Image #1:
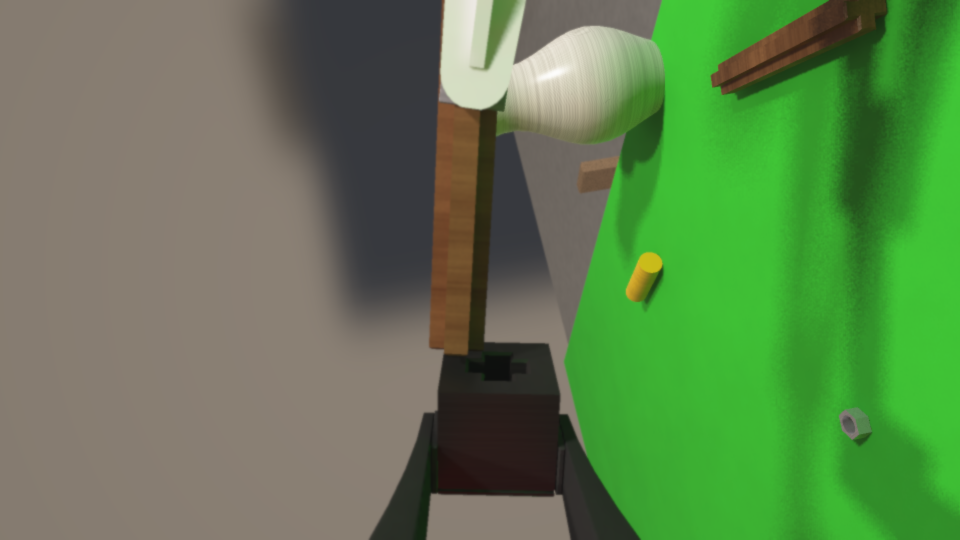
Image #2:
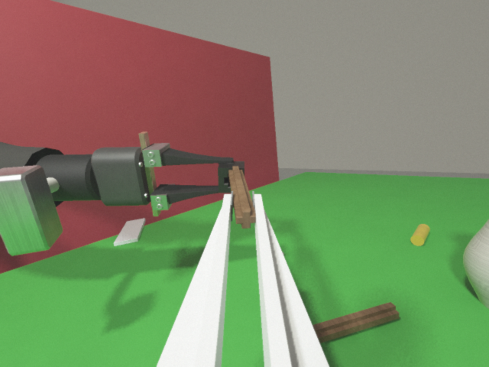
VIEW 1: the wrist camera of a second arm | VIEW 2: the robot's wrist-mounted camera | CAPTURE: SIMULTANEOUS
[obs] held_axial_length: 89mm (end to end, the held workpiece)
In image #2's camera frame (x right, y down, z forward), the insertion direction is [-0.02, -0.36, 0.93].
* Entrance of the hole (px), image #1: (497, 365)
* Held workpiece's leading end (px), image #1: (456, 347)
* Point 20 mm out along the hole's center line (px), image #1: (500, 285)
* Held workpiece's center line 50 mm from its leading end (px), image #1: (466, 136)
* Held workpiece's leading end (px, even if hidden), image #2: (235, 172)
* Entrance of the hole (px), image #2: (231, 180)
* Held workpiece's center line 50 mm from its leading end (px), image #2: (240, 194)
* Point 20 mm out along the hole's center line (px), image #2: (230, 188)
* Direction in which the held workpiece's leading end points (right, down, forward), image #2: [-0.12, -0.39, 0.91]
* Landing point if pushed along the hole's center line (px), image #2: (235, 171)
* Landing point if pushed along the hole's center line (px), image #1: (456, 356)

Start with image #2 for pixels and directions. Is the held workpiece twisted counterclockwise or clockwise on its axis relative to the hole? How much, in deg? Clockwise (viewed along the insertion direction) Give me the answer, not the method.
0.0°

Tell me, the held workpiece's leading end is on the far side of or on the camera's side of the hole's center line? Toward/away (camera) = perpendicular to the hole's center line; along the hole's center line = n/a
Camera's side

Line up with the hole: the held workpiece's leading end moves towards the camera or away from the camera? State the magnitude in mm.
Away, 10 mm

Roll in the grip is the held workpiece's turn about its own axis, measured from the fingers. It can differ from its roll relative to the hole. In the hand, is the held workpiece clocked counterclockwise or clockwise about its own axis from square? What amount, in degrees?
Clockwise, 0.1°

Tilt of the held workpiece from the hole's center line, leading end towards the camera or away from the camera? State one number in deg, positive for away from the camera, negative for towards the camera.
-1.2

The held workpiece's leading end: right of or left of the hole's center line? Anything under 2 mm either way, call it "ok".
Right

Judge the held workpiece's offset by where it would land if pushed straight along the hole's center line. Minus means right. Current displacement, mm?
-3 mm
